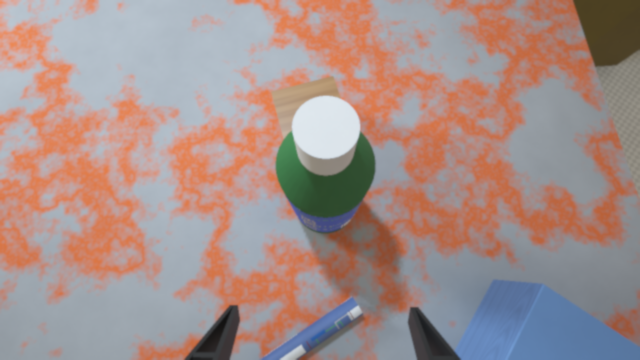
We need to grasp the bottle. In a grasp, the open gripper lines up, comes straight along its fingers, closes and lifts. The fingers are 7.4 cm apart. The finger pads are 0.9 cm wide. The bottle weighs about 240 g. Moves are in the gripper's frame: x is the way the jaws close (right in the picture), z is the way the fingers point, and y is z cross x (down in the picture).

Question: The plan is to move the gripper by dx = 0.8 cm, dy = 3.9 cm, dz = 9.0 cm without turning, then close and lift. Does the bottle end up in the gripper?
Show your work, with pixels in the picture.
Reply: Open fingertips: (284, 254) and (383, 255)
Their height above the table: 4.3 cm
Way in: clear.
Between the pads: nothing. They close 2.1 cm to the side of it.
Answer: No.

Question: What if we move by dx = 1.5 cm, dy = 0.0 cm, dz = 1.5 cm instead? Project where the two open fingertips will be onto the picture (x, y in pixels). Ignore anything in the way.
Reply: (277, 287) and (432, 289)

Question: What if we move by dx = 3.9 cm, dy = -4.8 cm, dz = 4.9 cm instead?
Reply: (328, 169) and (473, 169)
